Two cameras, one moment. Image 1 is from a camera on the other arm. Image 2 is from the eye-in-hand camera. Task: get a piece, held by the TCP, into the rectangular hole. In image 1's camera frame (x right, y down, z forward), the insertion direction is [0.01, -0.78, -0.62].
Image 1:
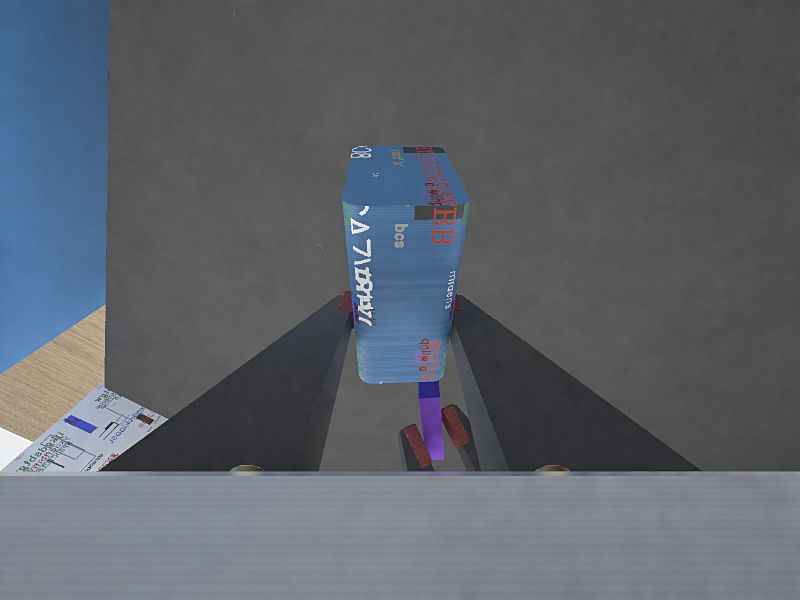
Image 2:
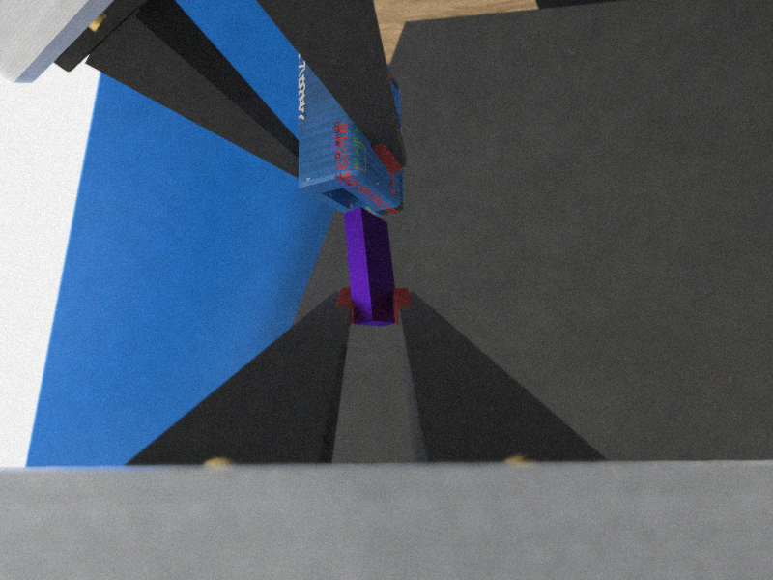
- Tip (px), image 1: [428, 377]
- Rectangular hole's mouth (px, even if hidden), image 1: [391, 340]
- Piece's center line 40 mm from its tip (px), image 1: [433, 436]
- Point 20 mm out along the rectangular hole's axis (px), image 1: [391, 374]
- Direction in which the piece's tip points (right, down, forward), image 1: [-0.11, -0.81, -0.58]
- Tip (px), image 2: [366, 218]
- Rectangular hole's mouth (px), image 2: [346, 199]
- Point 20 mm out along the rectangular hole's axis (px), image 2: [347, 243]
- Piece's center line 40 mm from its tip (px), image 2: [377, 317]
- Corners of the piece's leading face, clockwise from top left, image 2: [343, 213], [360, 206], [387, 222], [371, 228]
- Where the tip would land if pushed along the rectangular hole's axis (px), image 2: [365, 186]
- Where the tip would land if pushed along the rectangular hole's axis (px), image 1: [430, 354]

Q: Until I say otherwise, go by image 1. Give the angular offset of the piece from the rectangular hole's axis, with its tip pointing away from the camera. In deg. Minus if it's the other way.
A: 3

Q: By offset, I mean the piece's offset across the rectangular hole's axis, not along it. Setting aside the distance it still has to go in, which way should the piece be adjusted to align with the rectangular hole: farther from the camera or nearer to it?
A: Farther

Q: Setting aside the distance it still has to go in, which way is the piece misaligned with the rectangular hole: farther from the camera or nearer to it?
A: Nearer

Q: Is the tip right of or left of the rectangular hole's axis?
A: Right

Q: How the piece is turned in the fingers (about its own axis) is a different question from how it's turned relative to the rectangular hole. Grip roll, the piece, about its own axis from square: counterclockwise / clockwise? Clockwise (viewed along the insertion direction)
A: Counterclockwise

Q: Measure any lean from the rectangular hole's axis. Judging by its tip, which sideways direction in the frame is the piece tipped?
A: Left

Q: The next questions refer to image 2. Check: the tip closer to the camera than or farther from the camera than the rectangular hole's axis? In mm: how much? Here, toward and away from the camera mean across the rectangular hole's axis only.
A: Closer, 14 mm

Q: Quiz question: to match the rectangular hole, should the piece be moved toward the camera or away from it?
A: Away from it
